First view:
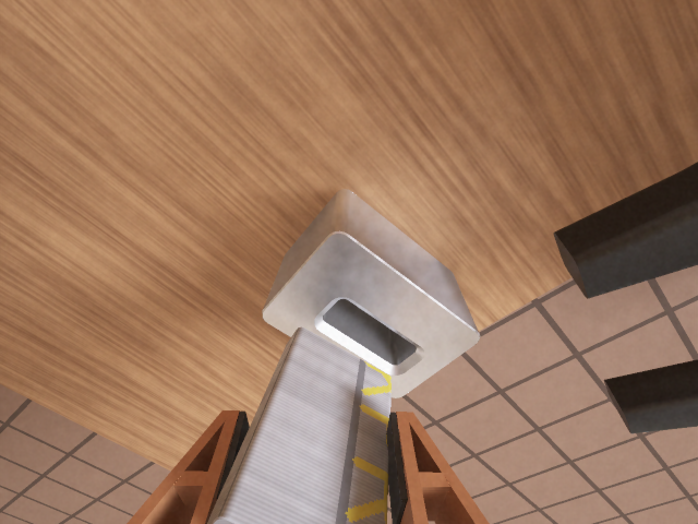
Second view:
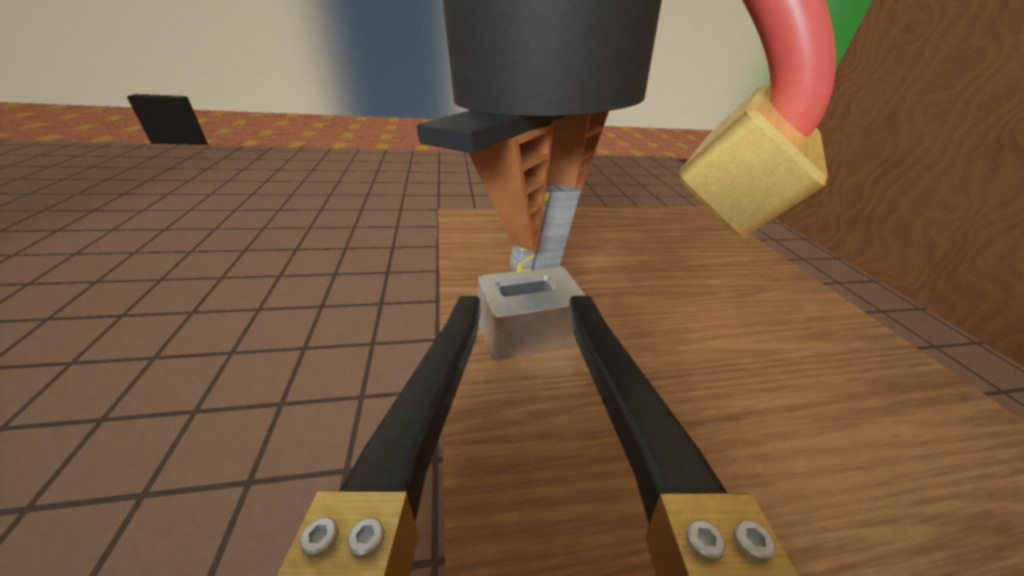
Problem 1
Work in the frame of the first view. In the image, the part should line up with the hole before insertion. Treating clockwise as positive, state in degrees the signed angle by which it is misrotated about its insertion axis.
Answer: -9°

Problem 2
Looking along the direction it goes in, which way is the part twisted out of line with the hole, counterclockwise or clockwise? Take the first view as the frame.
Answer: It's twisted 9° counterclockwise out of line.

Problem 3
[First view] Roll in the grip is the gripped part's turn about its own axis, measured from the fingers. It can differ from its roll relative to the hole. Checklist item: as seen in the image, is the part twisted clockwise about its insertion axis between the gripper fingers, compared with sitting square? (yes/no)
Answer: Yes

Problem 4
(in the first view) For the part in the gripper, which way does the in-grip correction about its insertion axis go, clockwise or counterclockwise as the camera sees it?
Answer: counterclockwise

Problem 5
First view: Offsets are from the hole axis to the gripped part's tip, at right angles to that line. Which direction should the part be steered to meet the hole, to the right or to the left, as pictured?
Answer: It should be steered to the right.

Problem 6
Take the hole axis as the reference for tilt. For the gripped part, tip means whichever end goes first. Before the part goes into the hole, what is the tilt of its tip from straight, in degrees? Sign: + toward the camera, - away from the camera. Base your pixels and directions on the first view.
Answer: -3°

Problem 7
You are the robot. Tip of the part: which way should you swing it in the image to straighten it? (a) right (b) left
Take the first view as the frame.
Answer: b

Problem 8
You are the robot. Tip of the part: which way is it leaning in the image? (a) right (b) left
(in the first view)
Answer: a
